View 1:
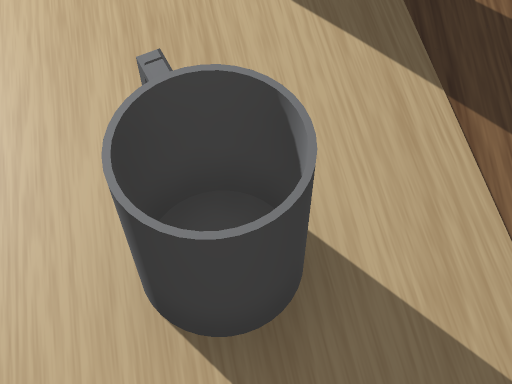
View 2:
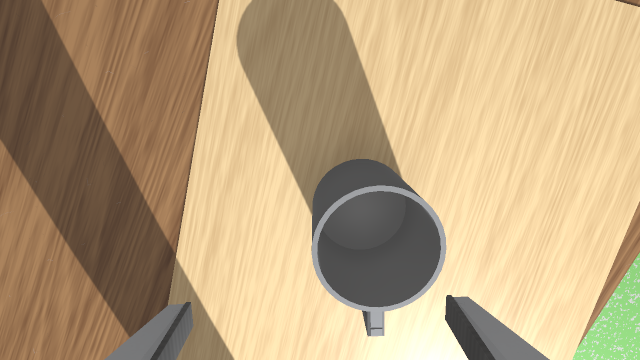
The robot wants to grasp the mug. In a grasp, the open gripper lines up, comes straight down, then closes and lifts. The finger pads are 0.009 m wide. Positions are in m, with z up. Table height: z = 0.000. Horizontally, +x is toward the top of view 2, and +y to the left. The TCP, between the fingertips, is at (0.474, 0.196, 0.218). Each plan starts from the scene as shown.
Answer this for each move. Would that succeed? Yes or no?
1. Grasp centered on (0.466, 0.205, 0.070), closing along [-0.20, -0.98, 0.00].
Yes
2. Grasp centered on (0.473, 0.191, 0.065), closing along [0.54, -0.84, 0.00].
No
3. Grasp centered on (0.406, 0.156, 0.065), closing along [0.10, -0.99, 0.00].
Yes
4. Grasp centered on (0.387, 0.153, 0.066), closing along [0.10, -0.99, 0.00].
Yes
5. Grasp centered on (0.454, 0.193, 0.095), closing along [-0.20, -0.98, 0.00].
Yes
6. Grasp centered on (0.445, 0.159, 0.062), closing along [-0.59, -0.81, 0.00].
No
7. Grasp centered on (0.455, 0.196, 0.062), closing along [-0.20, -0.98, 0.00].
Yes
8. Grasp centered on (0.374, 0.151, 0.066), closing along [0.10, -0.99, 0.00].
Yes
